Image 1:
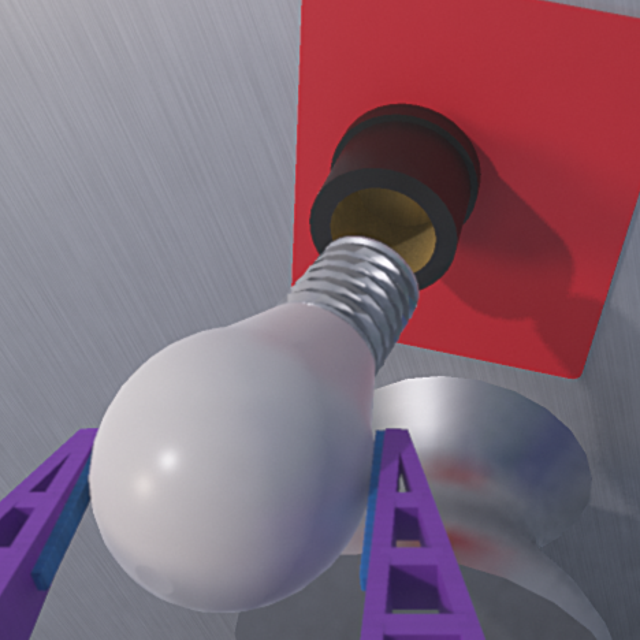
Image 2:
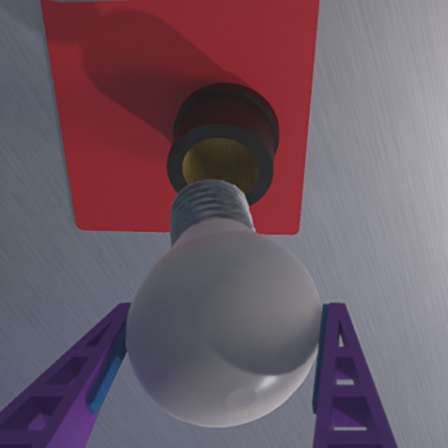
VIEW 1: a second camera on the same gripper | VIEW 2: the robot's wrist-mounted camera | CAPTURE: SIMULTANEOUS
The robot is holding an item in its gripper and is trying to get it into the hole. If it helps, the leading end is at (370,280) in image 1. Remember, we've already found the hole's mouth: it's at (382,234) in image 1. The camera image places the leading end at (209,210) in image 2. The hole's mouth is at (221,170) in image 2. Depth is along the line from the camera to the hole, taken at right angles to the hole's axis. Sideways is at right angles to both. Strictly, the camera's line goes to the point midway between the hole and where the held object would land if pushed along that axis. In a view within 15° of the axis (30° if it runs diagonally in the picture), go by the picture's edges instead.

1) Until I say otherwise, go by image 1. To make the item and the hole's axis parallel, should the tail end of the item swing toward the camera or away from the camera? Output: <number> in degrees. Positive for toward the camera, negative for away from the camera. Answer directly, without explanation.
5

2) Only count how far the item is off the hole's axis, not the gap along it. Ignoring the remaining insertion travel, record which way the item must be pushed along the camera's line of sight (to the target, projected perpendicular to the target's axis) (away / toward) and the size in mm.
Away, 2.8 mm

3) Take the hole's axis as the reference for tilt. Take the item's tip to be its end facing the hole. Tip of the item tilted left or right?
Right

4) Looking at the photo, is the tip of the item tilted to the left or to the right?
To the right.
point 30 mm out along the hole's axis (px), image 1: (353,306)
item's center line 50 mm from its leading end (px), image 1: (255,438)
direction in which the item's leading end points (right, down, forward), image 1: [0.34, -0.53, 0.78]
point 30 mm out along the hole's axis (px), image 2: (212,217)
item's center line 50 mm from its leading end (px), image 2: (225,308)
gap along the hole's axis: 22.4 mm
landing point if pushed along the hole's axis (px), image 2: (215,175)
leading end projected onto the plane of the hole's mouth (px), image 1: (390,228)

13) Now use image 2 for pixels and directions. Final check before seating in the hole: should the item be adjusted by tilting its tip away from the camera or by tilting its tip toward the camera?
It should be adjusted by tilting its tip 5° toward the camera.

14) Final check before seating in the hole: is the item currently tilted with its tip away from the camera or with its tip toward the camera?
It is tilted with its tip 5° away from the camera.
